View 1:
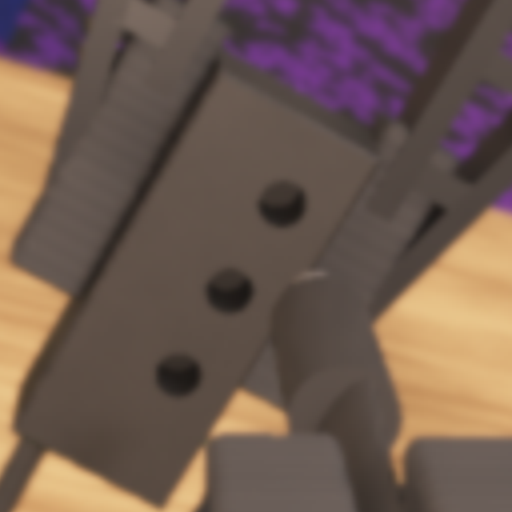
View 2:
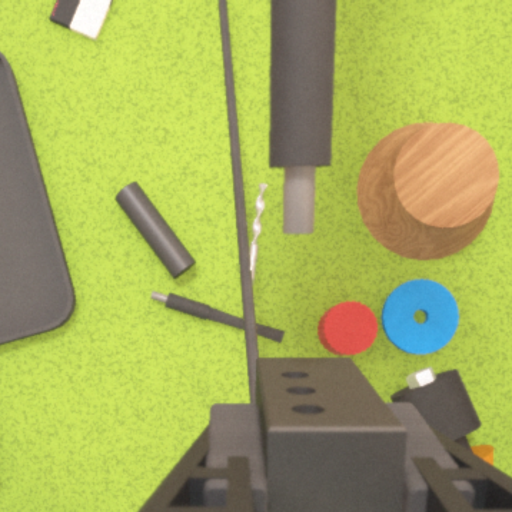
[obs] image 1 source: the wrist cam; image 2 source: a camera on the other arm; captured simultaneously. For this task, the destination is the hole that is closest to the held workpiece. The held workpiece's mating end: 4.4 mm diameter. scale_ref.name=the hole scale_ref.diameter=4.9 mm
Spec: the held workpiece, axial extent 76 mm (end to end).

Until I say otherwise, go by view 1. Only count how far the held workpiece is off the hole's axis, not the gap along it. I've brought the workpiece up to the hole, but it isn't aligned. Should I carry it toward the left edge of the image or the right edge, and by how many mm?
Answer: The left edge, 1.1 mm

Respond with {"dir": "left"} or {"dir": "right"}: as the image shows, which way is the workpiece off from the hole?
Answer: {"dir": "right"}

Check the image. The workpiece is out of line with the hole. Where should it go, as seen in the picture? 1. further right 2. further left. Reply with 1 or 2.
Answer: 2

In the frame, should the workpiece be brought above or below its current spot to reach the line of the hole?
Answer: Above

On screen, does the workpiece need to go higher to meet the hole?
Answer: Yes

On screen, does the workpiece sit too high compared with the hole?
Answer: No
